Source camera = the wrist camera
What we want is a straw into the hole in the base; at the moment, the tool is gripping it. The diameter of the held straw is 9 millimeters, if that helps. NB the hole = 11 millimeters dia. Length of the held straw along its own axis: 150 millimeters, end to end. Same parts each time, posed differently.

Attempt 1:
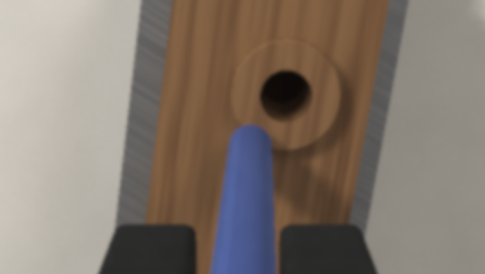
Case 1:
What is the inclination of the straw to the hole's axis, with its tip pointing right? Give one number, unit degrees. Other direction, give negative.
1.1

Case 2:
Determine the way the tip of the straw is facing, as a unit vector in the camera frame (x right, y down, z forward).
[0.02, -0.34, 0.94]

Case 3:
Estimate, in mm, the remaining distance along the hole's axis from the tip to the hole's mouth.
Hard to tell when looking along the axis: about 0 to 26 mm. A side view would help.

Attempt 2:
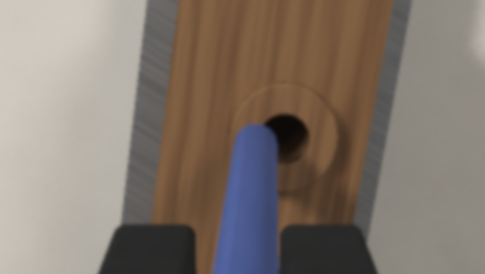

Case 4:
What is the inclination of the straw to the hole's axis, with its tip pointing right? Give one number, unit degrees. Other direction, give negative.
1.5

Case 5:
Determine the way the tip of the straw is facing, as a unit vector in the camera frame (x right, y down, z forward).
[0.03, -0.34, 0.94]

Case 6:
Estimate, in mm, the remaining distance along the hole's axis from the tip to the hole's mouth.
Hard to tell when looking along the axis: about 0 to 28 mm. A side view would help.

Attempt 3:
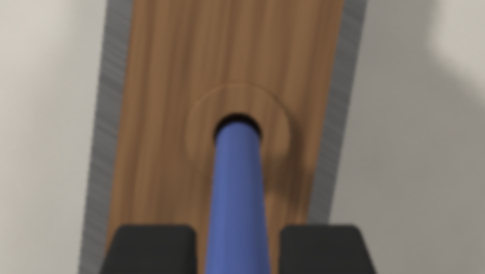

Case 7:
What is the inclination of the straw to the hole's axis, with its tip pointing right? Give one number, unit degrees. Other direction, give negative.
0.0

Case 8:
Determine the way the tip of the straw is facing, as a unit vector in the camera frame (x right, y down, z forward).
[0.00, -0.34, 0.94]

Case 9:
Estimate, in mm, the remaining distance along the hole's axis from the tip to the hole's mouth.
Hard to tell when looking along the axis: about 5 to 34 mm. A side view would help.
